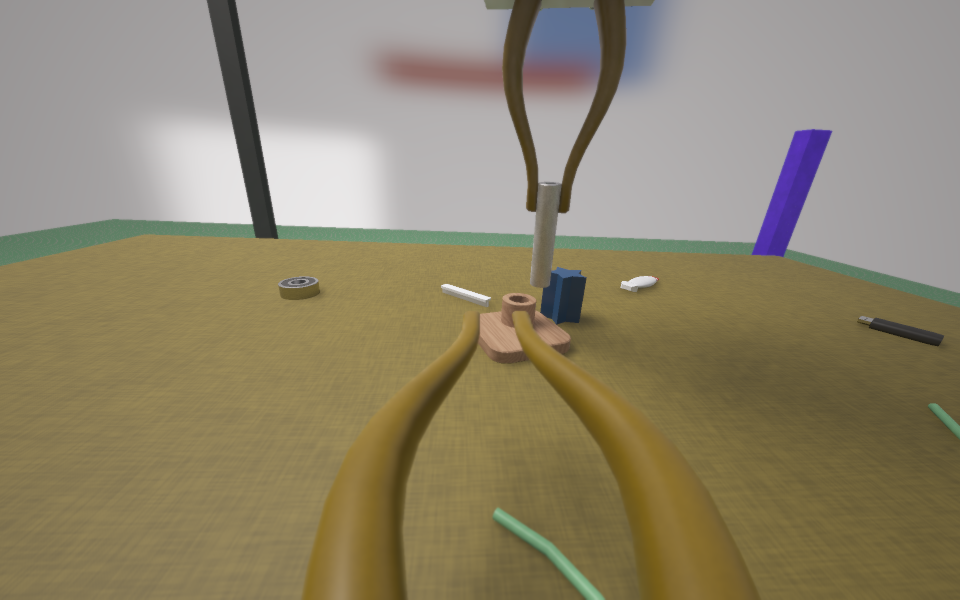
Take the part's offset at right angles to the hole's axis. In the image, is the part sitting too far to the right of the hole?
Yes
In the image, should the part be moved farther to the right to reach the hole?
No
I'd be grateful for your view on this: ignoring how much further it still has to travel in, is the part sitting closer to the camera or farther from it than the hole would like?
farther
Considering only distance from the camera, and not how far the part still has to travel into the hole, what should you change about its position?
Move it closer to the camera
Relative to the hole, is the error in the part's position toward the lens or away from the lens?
Away from the lens
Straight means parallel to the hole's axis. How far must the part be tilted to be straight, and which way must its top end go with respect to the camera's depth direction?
6 degrees, top end away from the camera
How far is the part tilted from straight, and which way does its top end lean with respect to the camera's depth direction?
6 degrees, top end toward the camera
